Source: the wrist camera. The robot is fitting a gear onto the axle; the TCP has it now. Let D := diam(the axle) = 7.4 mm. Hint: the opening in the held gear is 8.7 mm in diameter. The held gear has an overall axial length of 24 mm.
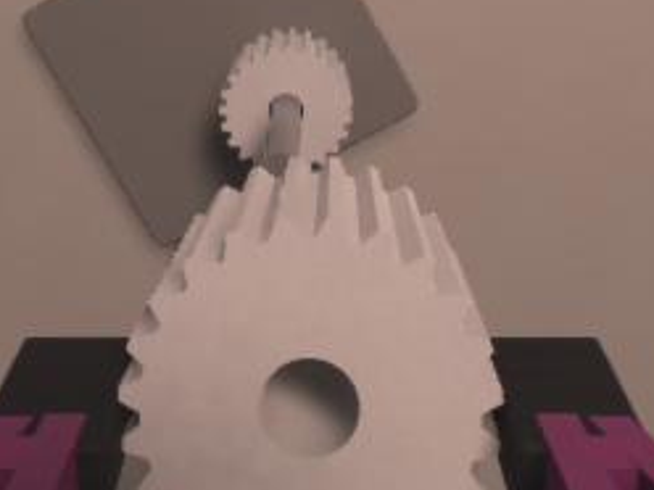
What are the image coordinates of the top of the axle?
(280, 171)
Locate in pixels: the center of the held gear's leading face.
(315, 302)
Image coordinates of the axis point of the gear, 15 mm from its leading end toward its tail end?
(312, 363)
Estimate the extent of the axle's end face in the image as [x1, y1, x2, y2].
[261, 153, 298, 189]
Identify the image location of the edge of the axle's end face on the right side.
(298, 172)
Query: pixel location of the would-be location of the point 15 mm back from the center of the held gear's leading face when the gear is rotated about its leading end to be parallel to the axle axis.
(316, 378)
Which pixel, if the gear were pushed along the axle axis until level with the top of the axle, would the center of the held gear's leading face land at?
(313, 113)
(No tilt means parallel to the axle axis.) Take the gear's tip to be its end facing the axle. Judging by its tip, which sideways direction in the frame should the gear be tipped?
Left
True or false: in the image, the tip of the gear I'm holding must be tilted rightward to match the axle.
False
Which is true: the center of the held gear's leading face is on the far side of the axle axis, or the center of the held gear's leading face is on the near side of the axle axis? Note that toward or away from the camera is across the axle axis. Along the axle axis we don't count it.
Near side
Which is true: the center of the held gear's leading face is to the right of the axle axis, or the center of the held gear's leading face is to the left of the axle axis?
Right
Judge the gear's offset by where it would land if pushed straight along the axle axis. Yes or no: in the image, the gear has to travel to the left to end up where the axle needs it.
Yes
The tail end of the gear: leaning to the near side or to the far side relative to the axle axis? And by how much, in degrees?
6 degrees to the near side
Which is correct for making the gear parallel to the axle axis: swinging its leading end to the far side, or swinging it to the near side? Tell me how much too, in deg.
6 degrees to the near side
